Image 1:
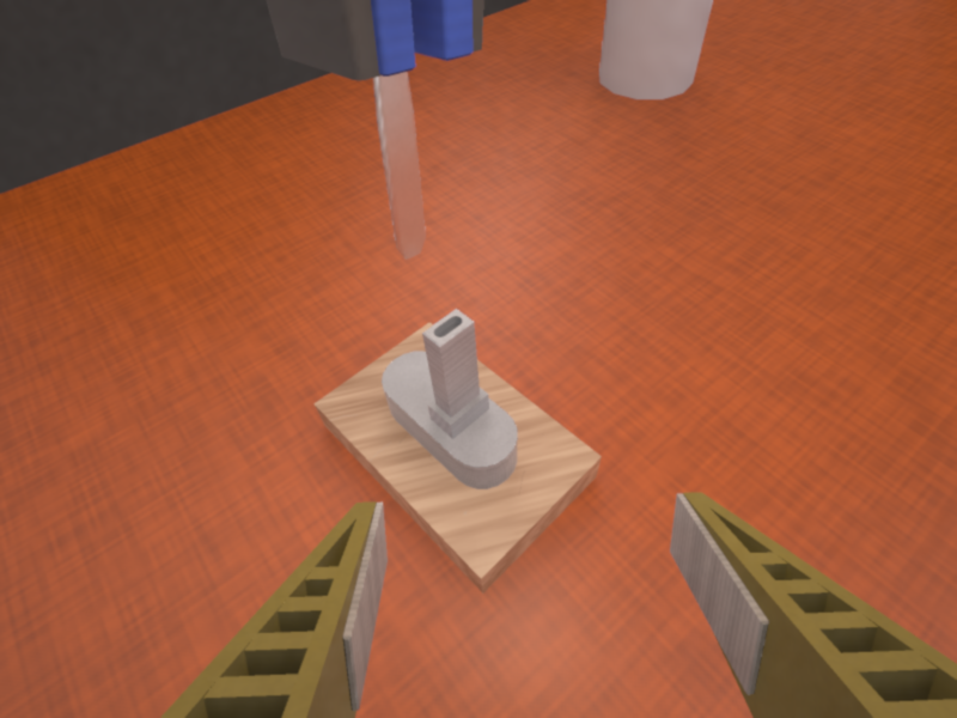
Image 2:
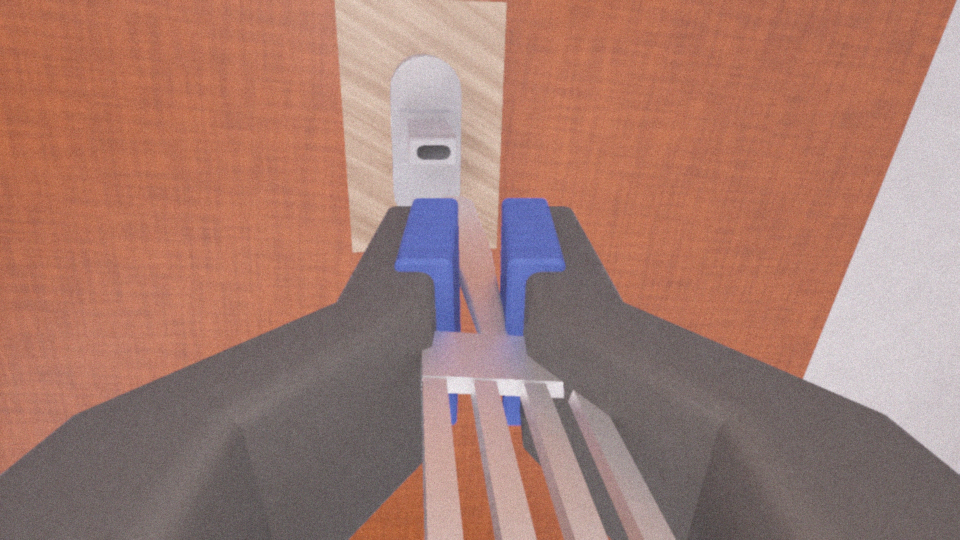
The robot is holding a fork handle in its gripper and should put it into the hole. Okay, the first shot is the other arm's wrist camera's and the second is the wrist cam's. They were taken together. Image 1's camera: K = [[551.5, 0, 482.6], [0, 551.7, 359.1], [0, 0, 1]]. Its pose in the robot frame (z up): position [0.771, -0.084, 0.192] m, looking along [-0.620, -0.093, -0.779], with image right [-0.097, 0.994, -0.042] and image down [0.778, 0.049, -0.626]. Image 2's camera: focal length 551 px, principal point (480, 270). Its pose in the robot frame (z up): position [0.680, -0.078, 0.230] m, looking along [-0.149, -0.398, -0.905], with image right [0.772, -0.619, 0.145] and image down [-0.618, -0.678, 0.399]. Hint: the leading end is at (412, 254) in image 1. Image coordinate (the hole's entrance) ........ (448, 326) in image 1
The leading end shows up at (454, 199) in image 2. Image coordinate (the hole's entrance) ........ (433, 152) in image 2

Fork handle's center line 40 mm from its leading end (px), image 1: (392, 93)
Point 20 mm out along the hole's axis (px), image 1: (440, 273)
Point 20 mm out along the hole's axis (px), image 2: (439, 169)
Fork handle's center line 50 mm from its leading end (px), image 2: (477, 278)
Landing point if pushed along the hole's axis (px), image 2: (445, 174)
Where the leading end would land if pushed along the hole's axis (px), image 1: (424, 321)

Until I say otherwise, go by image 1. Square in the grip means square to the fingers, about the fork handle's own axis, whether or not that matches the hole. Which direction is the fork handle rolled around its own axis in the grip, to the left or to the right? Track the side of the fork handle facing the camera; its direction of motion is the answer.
Left

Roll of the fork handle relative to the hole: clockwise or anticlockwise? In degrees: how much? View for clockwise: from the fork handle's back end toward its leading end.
Clockwise, 6 degrees

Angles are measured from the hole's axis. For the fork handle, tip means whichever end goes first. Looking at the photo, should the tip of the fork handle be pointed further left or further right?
It should be pointed further right.

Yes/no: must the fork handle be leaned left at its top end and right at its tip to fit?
yes

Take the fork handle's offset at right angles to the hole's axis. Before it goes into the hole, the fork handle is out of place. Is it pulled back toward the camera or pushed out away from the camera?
Pushed out

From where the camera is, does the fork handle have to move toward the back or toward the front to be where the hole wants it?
front

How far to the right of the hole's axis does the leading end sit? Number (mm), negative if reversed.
-6.3

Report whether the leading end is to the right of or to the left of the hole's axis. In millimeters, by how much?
Left, 6.3 mm

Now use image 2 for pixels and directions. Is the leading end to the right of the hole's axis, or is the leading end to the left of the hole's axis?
Right

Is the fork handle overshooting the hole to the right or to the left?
right
